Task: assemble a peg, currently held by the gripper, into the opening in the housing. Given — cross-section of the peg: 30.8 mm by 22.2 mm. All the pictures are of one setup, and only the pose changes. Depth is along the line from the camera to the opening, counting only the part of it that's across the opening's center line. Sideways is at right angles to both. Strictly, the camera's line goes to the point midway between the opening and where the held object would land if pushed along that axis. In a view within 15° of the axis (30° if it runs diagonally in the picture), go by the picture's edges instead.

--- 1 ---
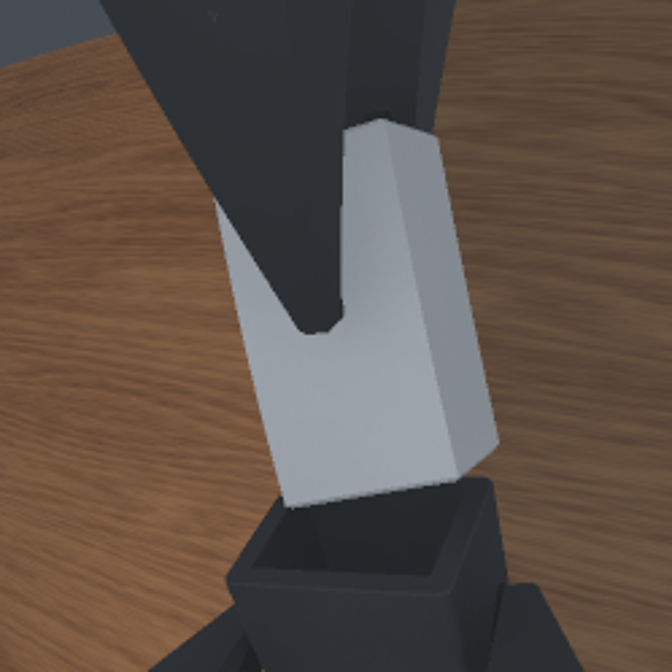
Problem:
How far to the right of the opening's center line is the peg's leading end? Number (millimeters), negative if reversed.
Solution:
7.8
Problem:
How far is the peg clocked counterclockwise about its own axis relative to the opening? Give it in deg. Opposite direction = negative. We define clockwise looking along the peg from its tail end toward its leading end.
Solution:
0
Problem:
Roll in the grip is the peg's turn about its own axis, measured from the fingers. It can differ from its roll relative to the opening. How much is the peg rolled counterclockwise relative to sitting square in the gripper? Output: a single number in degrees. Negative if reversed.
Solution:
2
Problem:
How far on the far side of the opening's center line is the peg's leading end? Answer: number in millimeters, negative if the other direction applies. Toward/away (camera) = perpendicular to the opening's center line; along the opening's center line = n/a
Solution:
2.4
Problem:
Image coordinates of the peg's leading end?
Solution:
(395,477)

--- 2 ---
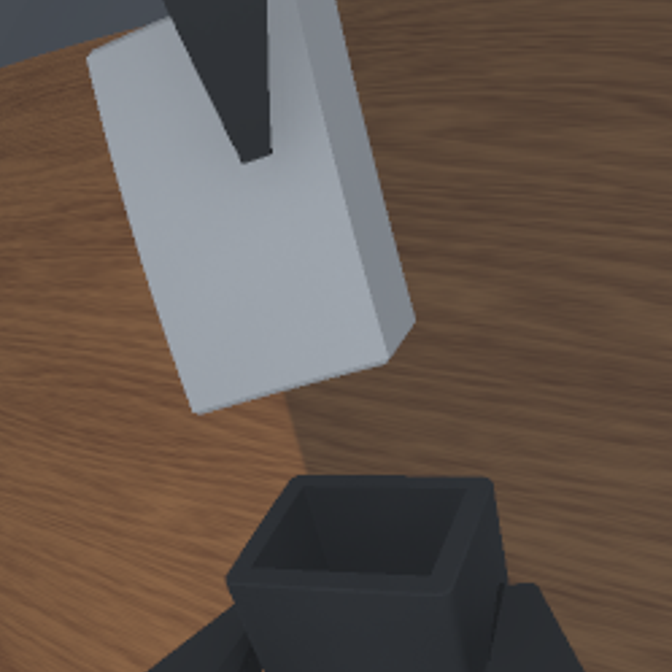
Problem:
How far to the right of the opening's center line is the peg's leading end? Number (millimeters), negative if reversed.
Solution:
-1.5
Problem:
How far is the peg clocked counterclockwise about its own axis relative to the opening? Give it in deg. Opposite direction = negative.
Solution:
11
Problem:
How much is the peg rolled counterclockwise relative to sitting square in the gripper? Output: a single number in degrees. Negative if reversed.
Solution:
-20
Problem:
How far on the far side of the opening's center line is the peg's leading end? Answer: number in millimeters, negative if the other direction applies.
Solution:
1.5
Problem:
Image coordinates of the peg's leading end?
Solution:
(309,368)

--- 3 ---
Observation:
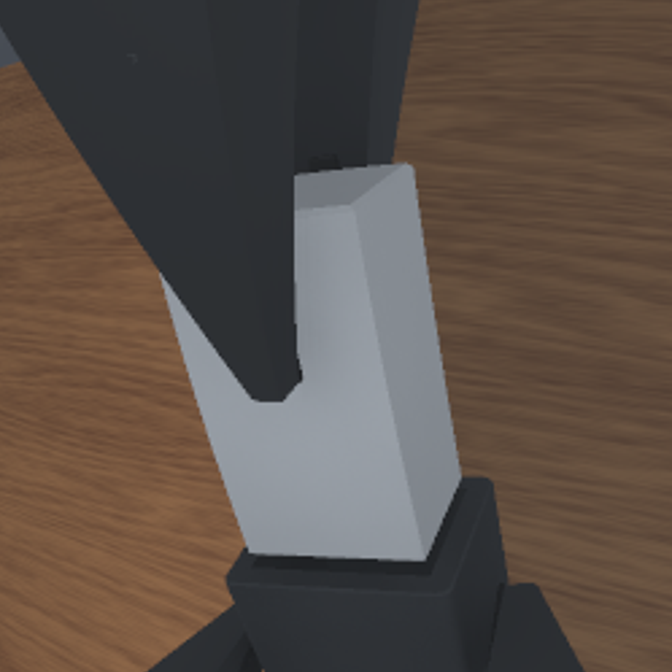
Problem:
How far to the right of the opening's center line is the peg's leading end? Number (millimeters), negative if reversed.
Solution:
0.0
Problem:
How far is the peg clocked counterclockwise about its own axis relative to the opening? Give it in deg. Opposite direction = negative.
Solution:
0
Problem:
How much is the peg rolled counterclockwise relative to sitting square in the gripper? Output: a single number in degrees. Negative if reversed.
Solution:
0
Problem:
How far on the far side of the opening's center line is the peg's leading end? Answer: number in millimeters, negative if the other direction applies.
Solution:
0.0
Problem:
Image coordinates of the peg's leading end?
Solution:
(357,518)

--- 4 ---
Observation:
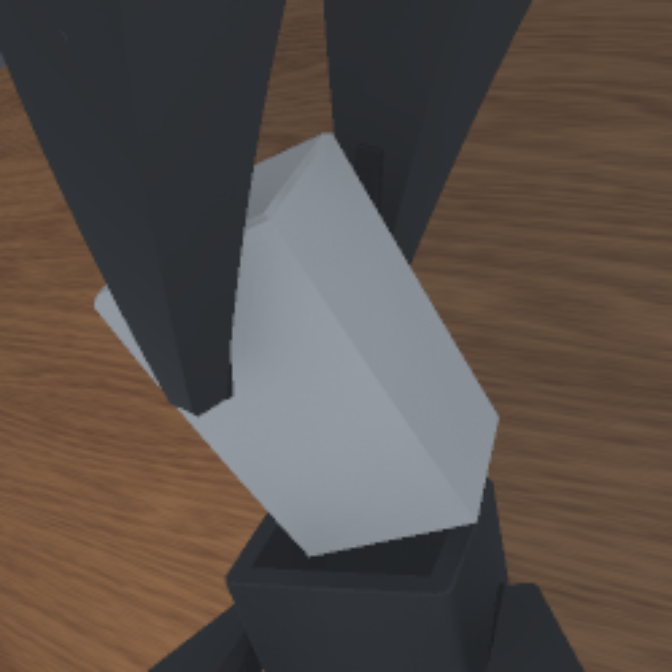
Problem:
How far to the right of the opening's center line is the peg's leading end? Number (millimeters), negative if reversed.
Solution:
8.8
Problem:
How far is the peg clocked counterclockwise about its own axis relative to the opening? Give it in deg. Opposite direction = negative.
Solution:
1
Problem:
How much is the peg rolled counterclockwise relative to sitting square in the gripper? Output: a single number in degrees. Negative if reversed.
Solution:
15
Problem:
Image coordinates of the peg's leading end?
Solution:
(405,489)

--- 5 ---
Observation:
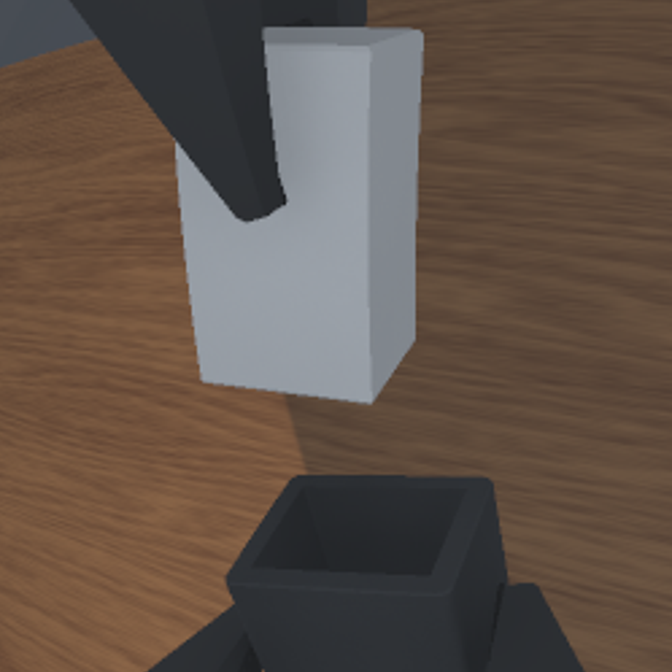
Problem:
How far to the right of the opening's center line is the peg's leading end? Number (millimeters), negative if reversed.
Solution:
-1.2
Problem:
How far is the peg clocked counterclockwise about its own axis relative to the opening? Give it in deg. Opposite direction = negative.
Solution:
0
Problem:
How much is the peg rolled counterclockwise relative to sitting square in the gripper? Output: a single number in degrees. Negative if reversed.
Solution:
0
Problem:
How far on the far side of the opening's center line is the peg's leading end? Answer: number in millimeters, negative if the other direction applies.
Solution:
17.9
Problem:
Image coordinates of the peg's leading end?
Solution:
(310,363)

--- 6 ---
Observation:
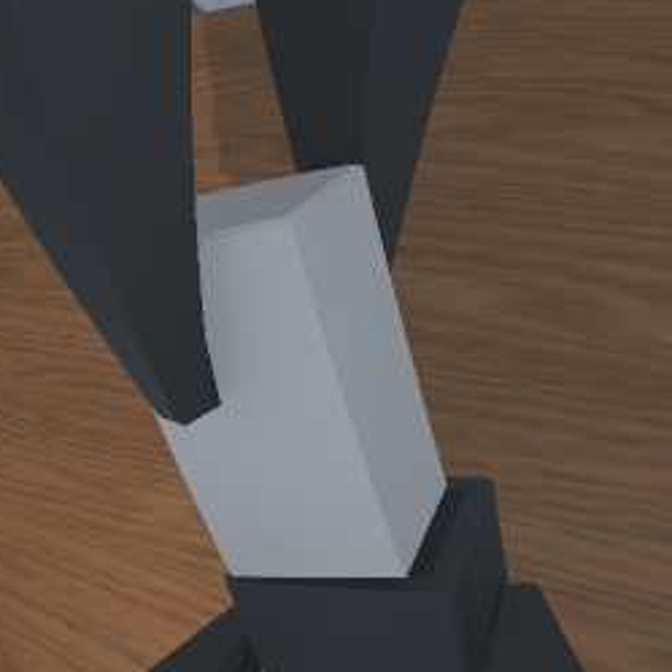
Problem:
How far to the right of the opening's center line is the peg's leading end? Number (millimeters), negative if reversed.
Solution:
-3.4
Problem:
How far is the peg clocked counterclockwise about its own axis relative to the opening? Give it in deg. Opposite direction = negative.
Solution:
-1
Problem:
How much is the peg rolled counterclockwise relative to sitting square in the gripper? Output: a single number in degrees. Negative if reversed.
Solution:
20
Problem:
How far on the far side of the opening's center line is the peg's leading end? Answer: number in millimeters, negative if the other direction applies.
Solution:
-4.7
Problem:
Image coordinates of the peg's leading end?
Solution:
(340,533)

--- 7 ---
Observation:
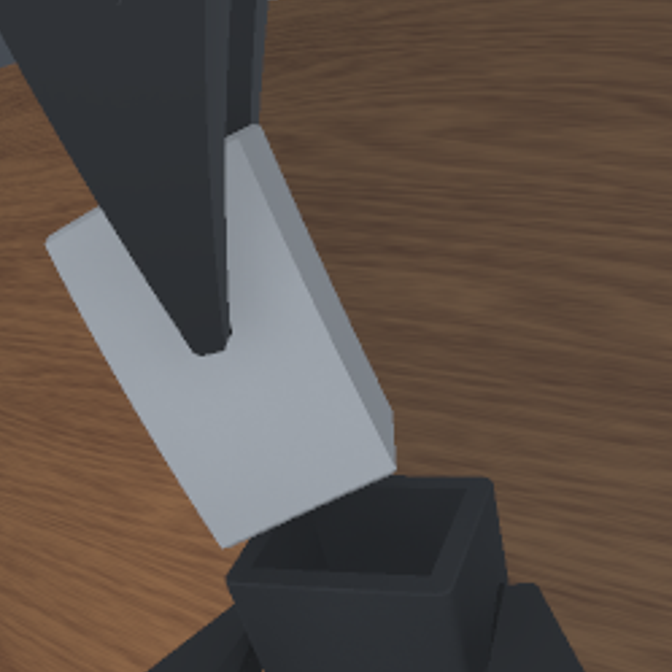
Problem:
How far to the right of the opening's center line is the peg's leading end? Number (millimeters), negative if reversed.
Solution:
-5.6
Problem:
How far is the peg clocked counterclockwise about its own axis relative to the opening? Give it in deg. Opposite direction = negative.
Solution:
22
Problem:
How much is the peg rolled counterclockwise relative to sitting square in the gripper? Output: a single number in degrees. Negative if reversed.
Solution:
1
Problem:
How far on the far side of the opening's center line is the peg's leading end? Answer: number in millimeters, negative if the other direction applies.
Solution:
3.5
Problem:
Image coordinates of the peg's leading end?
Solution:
(312,480)

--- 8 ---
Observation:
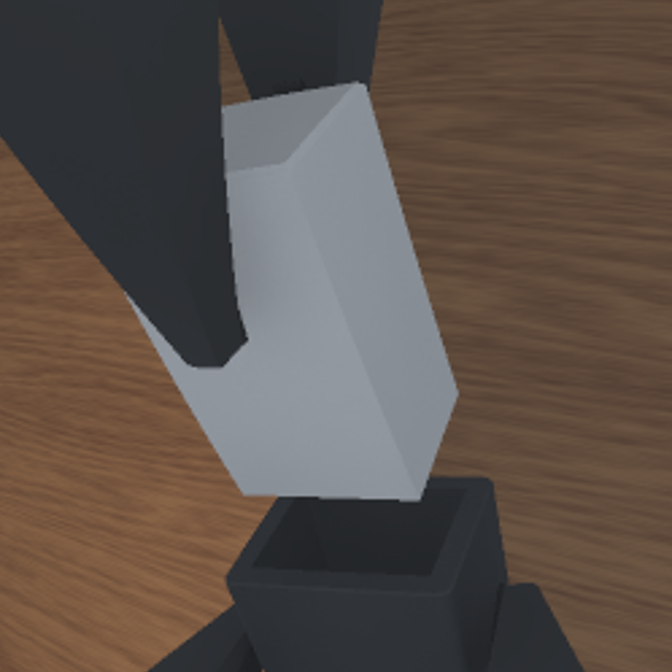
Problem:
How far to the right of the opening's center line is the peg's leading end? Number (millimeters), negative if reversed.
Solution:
2.0
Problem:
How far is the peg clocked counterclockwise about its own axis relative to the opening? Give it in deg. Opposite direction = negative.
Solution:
-3
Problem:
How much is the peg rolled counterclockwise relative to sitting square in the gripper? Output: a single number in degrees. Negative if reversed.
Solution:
0
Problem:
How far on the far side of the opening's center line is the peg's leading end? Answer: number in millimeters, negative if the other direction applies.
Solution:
0.7
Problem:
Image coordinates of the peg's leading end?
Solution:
(351,446)
